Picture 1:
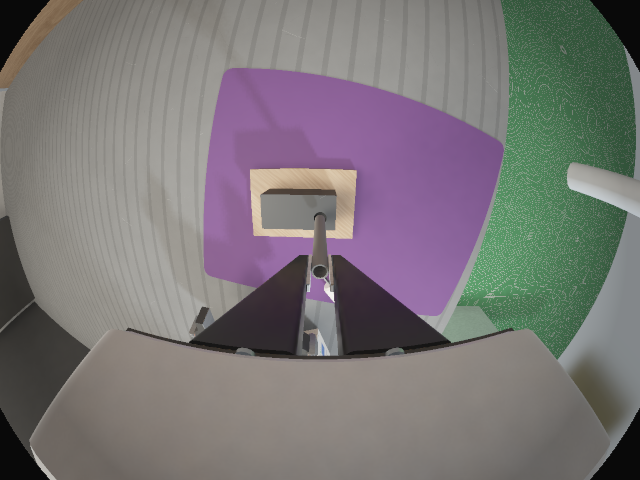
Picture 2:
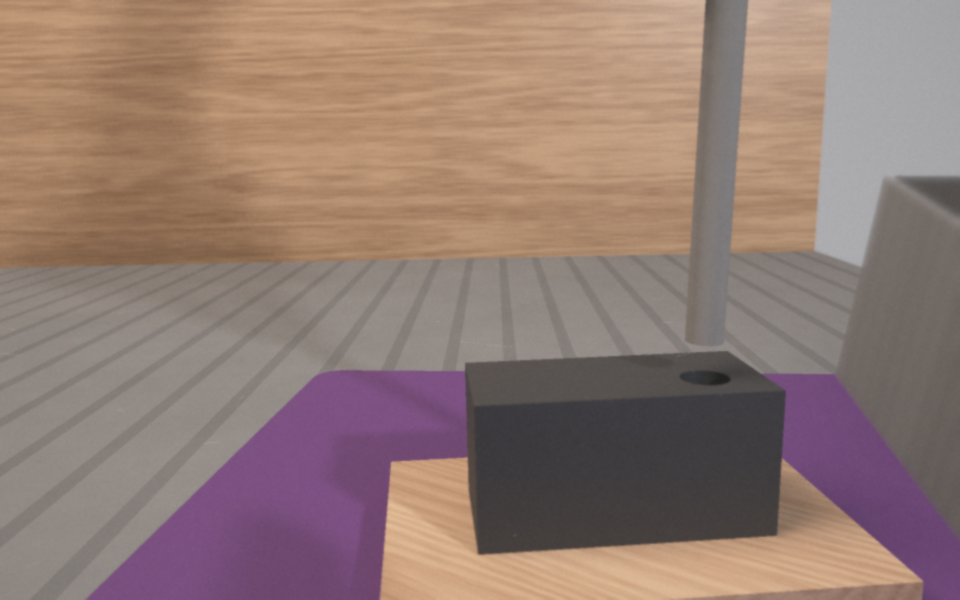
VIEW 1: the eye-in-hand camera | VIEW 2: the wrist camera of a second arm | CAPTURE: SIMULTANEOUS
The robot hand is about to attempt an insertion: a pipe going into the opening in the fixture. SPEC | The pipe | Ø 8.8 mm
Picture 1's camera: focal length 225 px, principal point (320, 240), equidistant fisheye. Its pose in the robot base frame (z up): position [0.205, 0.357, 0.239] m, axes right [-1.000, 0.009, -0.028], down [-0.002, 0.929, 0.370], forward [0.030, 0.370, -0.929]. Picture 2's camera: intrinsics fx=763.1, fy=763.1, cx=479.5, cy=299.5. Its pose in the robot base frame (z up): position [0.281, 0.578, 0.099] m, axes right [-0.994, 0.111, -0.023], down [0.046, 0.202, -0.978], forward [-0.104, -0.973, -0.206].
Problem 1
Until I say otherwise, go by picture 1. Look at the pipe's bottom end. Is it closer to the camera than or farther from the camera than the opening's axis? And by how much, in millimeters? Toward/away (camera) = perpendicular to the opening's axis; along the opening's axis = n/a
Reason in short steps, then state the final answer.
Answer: Picture 1: tip at (319, 219), opening at (320, 218)
Picture 2: tip at (704, 341), opening at (704, 377)
Let g be the gap along the axis, d the offset away from picture 1's camera, and s the offset to the right in picture 1
s ≈ -0.2 mm
In picture 1 it looks 1.2 mm out along the axis: 0.28 g + 0.96 d = 1.2
In picture 2 it looks 8.4 mm out along the axis: 0.95 g - 0.29 d + 0.09 s = 8.4
Solving: g = 8.5 mm, d = -1.2 mm
=> 1.2 mm closer
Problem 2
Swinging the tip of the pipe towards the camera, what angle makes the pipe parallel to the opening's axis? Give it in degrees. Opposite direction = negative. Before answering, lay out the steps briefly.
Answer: If it were straight, the pipe would be seen about 17° from end-on
It's seen about 16° from end-on
Its rear end leans 17 - 16 = 1° closer to the camera, so its tip points farther from the camera
=> +1
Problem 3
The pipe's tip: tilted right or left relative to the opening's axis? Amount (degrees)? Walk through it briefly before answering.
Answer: Tip at (319, 219)
50 mm back along its center line: (319, 241)
If it were straight, that would be at (317, 241)
The difference has a component of 2.1 px right
At about 1.52 px/mm, that's 2.1 / 1.52 = 1.4 mm
Its rear end leans asin(1.4 / 50) = 2° that way, so its tip points left
=> 2 deg left
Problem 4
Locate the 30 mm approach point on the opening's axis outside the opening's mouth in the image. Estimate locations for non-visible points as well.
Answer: (319, 228)
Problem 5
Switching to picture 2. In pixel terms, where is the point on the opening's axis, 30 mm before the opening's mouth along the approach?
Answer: (709, 250)
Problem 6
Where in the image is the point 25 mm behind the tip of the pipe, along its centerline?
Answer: (711, 234)
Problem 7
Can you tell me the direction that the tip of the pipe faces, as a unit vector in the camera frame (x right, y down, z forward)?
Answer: [0.00, 0.98, 0.20]
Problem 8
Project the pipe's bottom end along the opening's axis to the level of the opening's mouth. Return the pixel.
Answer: (702, 376)
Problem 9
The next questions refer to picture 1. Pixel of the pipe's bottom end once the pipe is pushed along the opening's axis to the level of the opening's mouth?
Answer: (320, 216)
